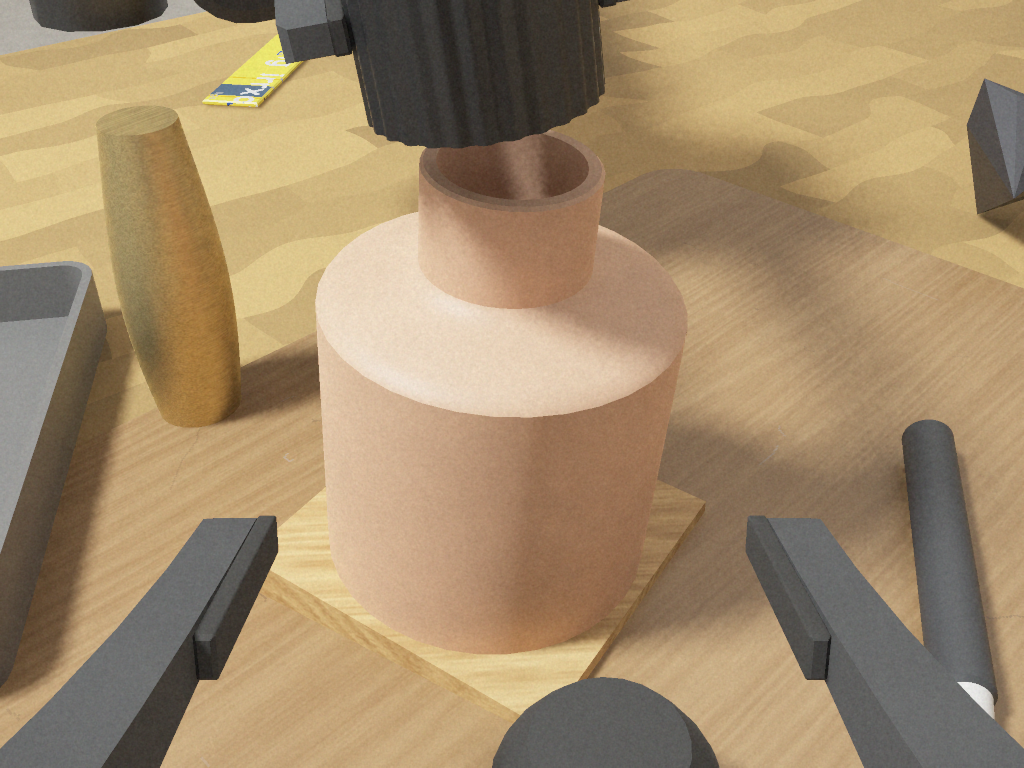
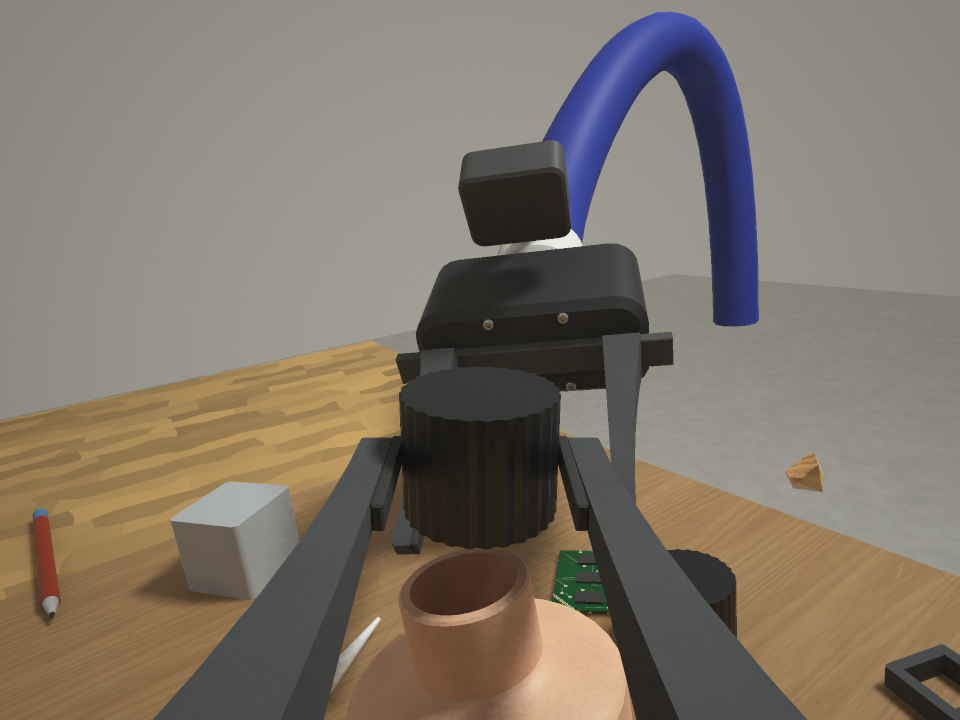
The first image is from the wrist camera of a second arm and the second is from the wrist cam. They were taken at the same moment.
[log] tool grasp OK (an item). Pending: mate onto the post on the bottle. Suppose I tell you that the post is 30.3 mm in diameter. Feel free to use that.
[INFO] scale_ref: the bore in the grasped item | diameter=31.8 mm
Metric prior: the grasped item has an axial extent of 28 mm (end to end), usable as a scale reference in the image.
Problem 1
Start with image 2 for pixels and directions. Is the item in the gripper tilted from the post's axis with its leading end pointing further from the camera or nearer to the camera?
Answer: Further
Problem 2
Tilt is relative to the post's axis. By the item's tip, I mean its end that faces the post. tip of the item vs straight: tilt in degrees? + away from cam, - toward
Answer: +6.6°
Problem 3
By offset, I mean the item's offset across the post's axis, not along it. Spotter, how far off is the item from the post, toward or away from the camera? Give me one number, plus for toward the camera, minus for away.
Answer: -6.6 mm
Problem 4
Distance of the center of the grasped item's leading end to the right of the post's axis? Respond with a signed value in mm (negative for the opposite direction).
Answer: 7.2
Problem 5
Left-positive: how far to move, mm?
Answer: 7.2 mm
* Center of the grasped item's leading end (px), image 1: [485, 99]
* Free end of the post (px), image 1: [512, 162]
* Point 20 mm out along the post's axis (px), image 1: [521, 41]
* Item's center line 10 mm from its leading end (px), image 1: [475, 31]
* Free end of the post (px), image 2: [463, 581]
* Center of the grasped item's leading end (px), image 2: [479, 505]
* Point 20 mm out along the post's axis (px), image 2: [446, 500]
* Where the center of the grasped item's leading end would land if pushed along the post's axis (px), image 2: [490, 560]
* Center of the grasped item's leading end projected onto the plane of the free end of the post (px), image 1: [481, 185]
